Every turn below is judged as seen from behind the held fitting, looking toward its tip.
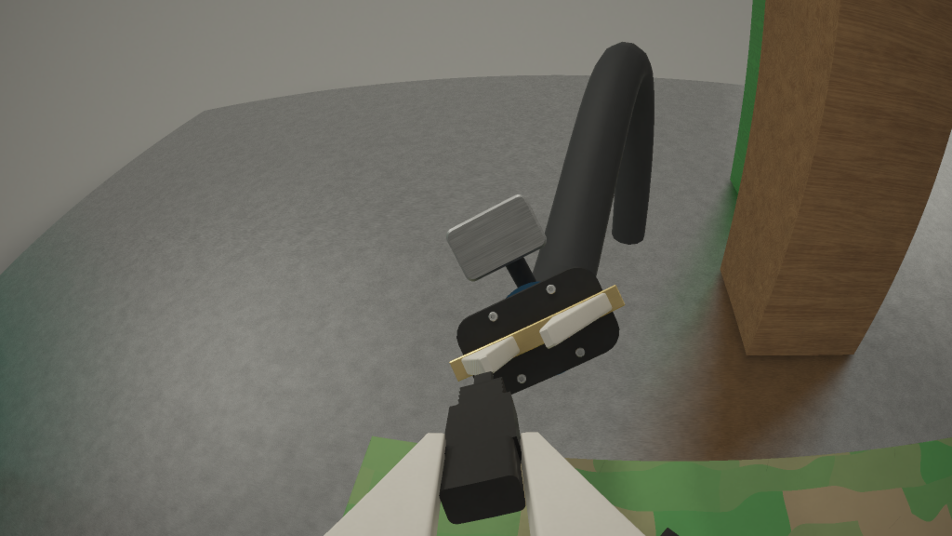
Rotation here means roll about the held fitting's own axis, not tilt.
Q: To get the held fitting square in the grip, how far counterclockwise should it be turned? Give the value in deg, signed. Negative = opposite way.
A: -15.1

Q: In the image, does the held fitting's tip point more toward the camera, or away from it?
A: Away

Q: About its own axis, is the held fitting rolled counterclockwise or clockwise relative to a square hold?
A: Counterclockwise
